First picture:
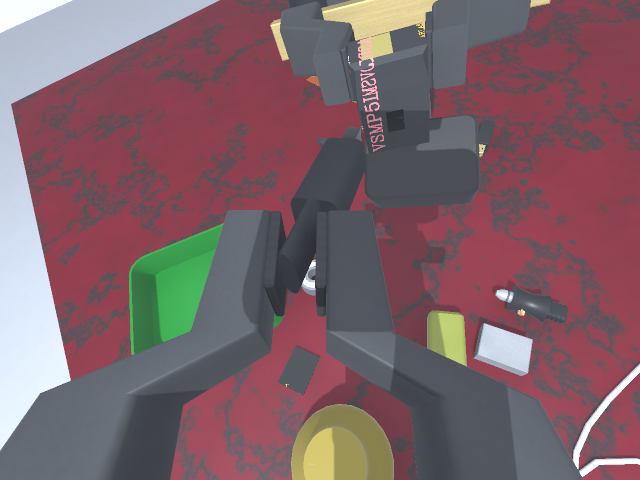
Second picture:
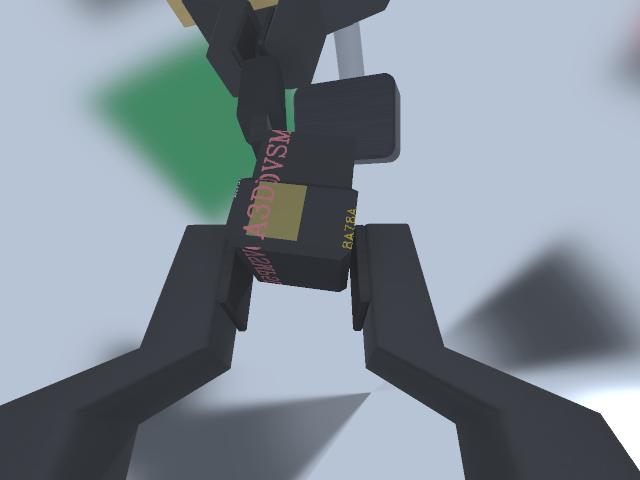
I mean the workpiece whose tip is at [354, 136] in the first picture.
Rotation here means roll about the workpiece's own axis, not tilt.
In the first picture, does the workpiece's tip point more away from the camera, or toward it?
away

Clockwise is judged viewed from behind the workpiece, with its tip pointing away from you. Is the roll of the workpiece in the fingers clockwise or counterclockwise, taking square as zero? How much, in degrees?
counterclockwise, 7°

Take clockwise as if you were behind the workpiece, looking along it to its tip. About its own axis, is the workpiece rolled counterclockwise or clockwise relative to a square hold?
counterclockwise
